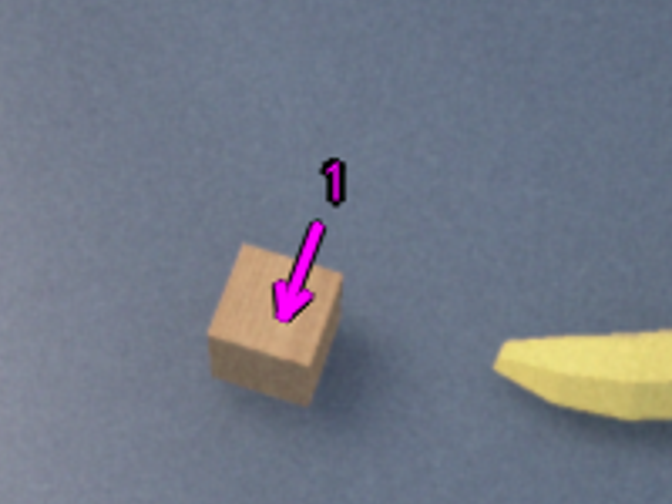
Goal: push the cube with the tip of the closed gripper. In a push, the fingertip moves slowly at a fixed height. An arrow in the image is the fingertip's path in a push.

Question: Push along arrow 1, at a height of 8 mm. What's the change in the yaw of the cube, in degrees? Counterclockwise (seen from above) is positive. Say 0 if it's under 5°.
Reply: 0
